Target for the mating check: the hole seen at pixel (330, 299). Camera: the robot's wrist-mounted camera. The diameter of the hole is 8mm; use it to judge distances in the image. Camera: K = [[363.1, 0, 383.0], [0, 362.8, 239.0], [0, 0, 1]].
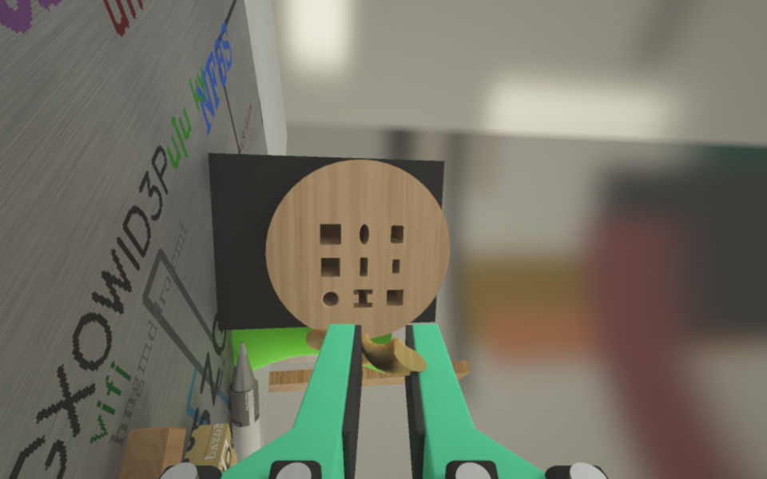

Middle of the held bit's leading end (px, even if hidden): (315, 338)
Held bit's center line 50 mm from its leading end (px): (355, 347)
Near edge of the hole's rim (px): (330, 292)
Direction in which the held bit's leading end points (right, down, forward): [-0.39, 0.20, 0.90]
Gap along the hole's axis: 44.6 mm
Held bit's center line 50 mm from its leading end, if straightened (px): (310, 423)
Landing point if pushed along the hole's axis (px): (317, 299)
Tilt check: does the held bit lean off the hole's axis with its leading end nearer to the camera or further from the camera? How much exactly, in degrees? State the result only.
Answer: Further, 23°
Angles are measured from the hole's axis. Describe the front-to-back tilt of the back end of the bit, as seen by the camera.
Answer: Leaning toward the camera
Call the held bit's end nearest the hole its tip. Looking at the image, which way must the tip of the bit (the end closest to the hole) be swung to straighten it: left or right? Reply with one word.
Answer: right
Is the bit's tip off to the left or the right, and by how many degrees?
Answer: The left, 14°
